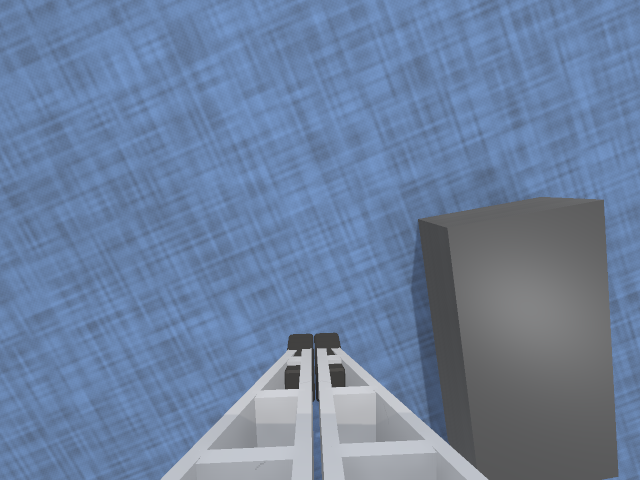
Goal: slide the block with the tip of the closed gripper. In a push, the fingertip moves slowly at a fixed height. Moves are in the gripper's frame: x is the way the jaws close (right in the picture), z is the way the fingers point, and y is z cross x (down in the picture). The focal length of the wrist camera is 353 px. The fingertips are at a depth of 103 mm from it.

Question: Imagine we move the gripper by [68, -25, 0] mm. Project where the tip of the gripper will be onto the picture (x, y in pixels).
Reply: [549, 254]

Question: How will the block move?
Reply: It slides, and turns clockwise by about 45° (seen from above).

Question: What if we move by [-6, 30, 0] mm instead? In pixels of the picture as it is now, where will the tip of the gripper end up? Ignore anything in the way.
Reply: [295, 439]
